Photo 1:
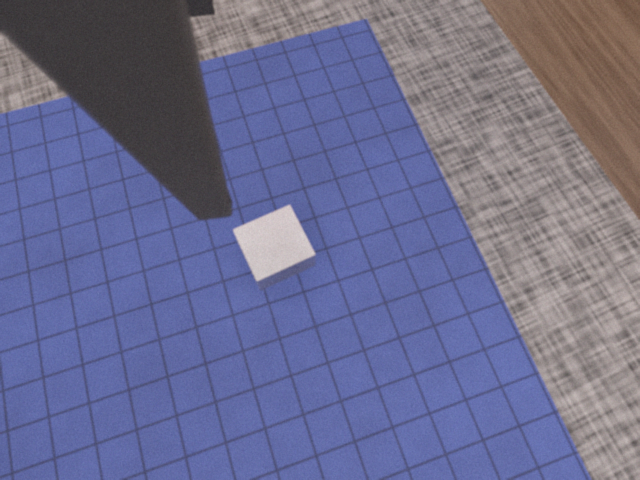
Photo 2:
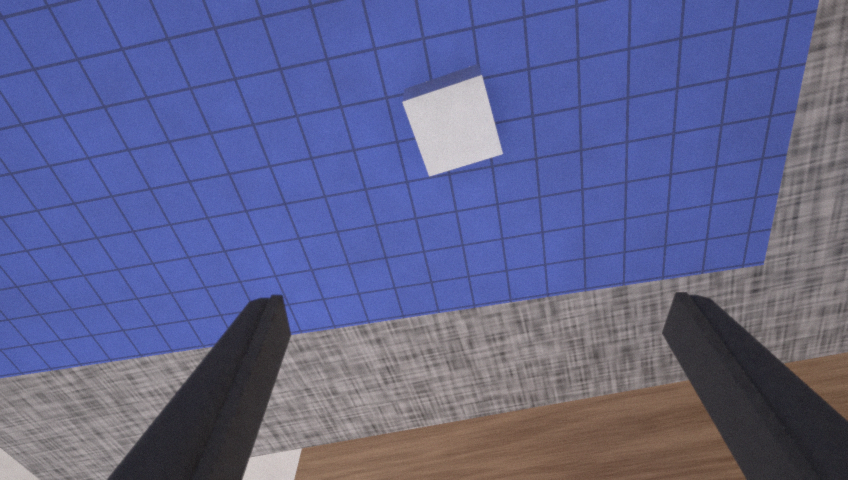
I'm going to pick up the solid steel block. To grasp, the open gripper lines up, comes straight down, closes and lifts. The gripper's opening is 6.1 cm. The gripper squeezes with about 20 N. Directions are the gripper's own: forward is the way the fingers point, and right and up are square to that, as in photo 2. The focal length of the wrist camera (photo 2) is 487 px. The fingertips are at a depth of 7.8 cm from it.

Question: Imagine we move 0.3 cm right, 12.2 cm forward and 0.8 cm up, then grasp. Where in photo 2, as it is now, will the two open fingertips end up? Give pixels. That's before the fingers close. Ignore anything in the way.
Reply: (373, 73) and (541, 71)

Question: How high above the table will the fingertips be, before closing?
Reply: 0.8 cm

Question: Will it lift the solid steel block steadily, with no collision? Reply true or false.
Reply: false

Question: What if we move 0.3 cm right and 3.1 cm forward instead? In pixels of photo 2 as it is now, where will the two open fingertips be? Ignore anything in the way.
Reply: (338, 217) and (621, 215)

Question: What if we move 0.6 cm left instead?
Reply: (248, 315) and (626, 313)

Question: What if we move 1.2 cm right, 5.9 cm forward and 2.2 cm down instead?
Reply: (393, 236) and (605, 234)

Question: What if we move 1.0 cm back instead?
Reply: (271, 360) and (696, 358)

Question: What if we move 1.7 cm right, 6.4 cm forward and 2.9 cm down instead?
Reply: (411, 248) and (613, 246)

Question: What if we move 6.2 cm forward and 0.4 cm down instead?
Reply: (345, 172) and (568, 170)
